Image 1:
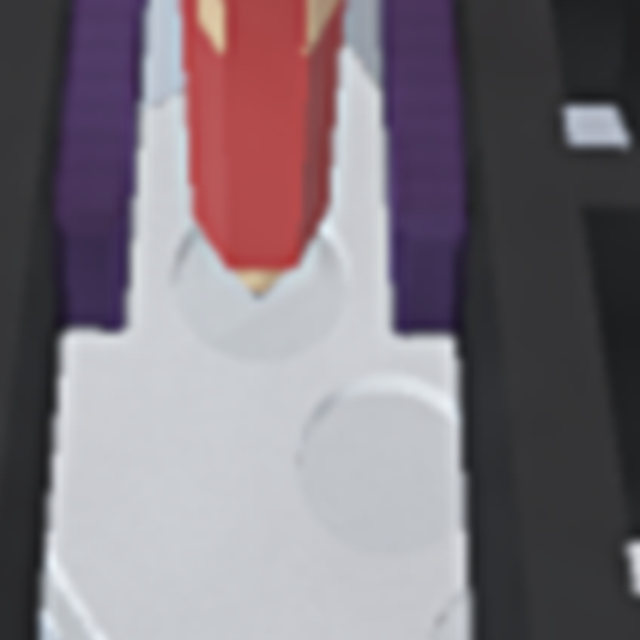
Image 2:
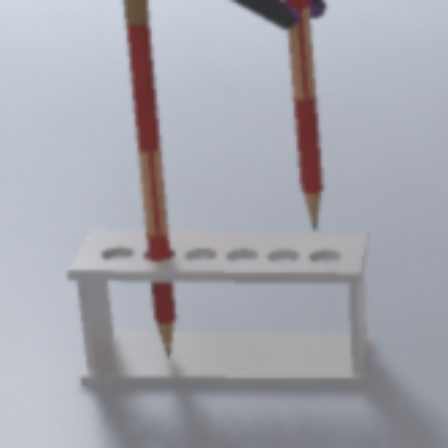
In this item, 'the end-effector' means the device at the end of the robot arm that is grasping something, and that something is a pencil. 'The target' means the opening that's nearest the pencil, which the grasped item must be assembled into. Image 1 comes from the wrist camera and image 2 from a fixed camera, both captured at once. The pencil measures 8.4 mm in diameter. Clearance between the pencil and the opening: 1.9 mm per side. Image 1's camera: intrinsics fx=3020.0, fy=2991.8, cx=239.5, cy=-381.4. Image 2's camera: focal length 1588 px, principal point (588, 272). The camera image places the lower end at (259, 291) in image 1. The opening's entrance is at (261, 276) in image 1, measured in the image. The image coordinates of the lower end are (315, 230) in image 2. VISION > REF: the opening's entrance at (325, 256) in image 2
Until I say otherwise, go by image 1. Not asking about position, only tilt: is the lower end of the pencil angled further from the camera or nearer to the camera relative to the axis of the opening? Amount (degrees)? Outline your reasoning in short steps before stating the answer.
If it were straight, the pencil would be seen about 18° from end-on
It's seen about 16° from end-on
Its top leans 18 - 16 = 2° nearer to the camera, so its lower end points further from the camera
Answer: further, 2°
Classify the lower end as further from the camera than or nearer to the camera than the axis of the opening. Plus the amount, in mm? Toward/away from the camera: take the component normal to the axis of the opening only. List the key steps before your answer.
Image 1: lower end at (259, 291), opening at (261, 276)
Image 2: lower end at (315, 230), opening at (325, 256)
Let g be the gap along the axis, d the offset away from image 1's camera, and s the offset to the right in image 1
s ≈ -0.2 mm
In image 1 it looks -1.0 mm out along the axis: 0.31 g + 0.95 d = -1.0
In image 2 it looks 9.8 mm out along the axis: 0.91 g - 0.26 d - 0.33 s = 9.8
Solving: g = 9.5 mm, d = -4.2 mm
Answer: nearer, 4.2 mm
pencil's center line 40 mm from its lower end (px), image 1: (262, 76)
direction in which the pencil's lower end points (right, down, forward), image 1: [0.00, 0.48, 0.87]
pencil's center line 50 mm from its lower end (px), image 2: (305, 103)
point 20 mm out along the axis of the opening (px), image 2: (322, 207)
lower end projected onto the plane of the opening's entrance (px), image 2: (316, 254)
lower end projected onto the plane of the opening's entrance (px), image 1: (261, 334)
